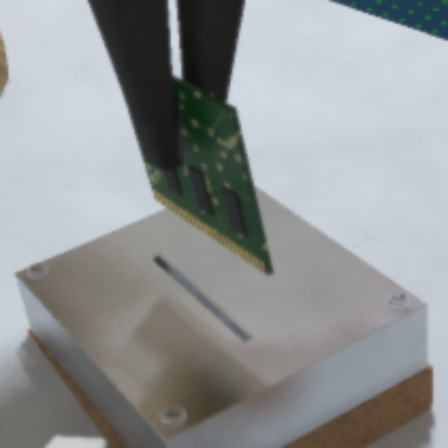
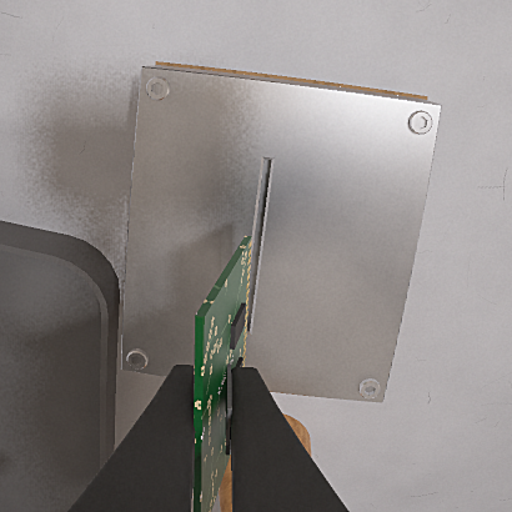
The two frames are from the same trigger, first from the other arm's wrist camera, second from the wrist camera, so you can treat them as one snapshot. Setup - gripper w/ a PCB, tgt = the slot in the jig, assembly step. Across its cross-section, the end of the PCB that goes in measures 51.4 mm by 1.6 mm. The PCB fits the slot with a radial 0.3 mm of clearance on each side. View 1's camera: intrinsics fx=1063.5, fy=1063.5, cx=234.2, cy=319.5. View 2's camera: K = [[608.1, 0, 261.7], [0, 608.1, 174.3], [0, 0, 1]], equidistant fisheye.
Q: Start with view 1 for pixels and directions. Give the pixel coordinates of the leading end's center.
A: (210, 234)

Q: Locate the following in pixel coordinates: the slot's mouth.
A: (199, 294)

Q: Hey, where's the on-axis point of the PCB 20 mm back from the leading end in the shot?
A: (193, 171)

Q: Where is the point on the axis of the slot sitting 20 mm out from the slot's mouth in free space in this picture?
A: (189, 235)

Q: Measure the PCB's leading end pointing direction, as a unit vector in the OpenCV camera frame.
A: [0.20, 0.73, 0.65]

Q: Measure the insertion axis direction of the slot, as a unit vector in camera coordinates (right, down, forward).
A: [0.11, 0.78, 0.61]

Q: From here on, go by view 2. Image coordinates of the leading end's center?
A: (243, 334)

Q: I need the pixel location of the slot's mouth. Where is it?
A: (256, 250)

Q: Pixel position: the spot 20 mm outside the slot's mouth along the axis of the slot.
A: (252, 274)

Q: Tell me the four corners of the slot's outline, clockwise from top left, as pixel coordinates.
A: (263, 159), (271, 160), (249, 332), (242, 331)

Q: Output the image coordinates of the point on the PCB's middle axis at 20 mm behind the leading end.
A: (227, 373)

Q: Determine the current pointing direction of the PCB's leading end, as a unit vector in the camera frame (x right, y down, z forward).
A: [0.15, -0.18, 0.97]

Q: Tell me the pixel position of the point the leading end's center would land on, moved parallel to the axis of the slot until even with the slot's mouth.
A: (250, 293)

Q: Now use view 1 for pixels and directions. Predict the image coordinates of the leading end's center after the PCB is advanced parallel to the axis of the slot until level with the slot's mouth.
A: (223, 316)

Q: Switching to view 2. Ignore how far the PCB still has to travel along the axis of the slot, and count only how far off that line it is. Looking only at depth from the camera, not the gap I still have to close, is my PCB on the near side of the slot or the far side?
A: It's on the far side.

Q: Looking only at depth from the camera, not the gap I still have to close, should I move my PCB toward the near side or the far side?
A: Toward the near side.

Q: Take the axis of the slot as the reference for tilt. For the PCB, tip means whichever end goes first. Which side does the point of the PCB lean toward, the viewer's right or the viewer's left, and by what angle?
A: The viewer's right, 6°

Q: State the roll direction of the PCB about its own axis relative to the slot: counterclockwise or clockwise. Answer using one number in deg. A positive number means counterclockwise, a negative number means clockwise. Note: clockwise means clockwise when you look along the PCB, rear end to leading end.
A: 4

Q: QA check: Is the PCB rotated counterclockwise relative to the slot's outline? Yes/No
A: Yes
